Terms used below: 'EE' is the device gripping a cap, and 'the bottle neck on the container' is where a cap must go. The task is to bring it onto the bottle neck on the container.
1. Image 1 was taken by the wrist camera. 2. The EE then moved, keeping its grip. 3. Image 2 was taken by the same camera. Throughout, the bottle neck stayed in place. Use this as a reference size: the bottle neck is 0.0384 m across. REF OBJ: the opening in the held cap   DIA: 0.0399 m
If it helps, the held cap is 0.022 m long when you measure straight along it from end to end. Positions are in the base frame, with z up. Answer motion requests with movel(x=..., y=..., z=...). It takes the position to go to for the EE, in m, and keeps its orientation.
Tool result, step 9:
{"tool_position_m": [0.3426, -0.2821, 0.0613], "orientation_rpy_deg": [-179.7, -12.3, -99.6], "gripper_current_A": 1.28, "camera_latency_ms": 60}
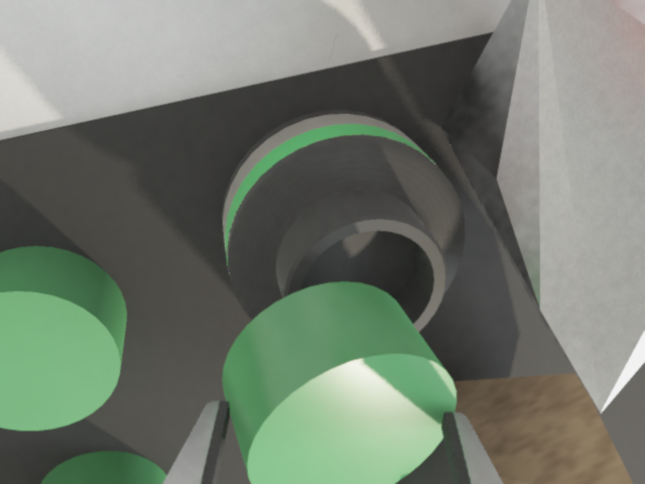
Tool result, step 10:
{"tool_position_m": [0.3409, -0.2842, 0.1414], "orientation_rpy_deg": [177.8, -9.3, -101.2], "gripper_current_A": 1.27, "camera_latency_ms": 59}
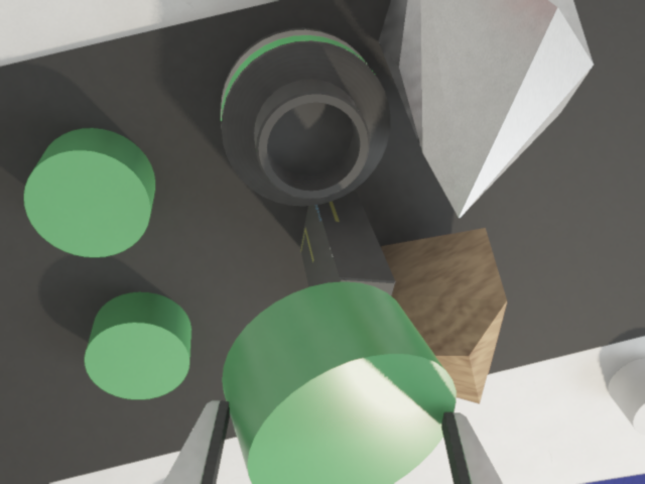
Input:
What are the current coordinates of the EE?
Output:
[0.3409, -0.2842, 0.1414]
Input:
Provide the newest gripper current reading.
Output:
1.27 A
